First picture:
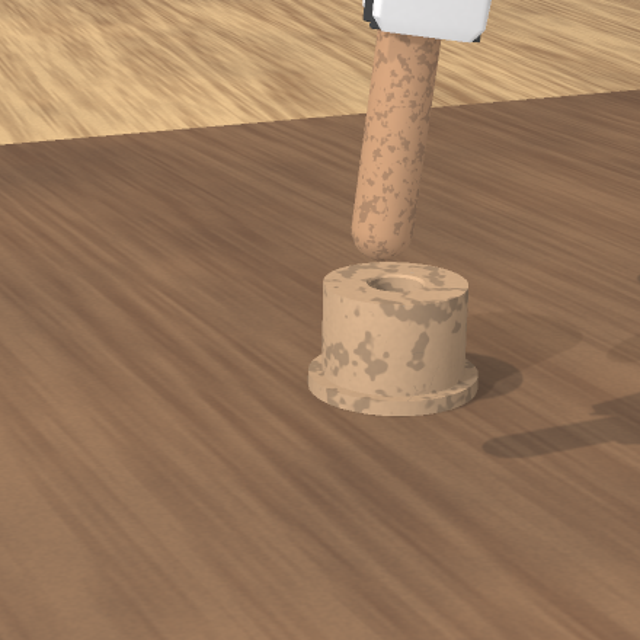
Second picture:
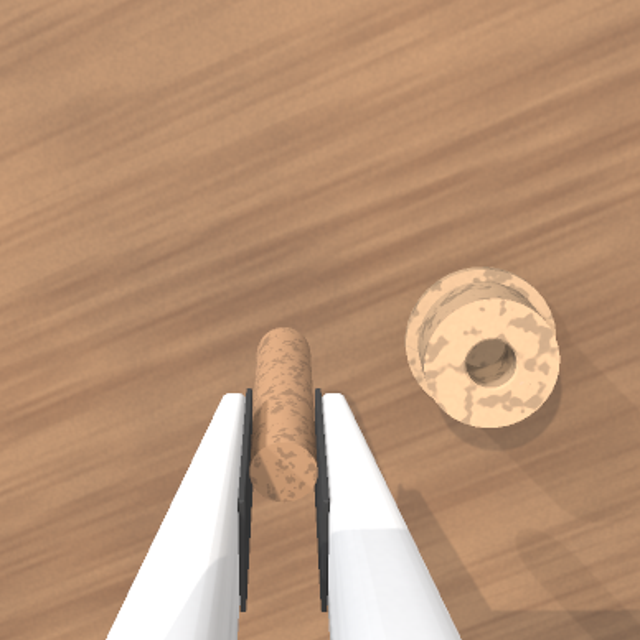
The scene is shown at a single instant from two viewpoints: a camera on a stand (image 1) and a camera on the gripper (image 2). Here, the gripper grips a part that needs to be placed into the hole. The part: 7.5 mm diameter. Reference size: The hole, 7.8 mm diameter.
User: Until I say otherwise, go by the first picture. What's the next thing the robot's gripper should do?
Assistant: Swing the part's rear end 6 deg left and 3 deg closer to the camera, pivoting on its tip. Move the part 2 mm right and 32 mm farther from the camera. Then push it straight in.
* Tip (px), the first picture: (378, 259)
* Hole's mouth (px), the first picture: (396, 282)
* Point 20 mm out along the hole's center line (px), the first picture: (400, 144)
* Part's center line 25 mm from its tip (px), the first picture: (406, 53)
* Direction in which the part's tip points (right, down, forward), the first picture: [-0.14, 0.94, 0.32]
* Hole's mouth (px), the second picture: (491, 364)
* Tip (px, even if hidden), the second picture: (283, 344)
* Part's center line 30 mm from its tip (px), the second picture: (283, 436)
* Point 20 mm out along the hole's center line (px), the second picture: (511, 403)
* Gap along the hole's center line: 13 mm
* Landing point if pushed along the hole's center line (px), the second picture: (287, 323)
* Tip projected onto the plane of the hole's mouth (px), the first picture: (375, 358)
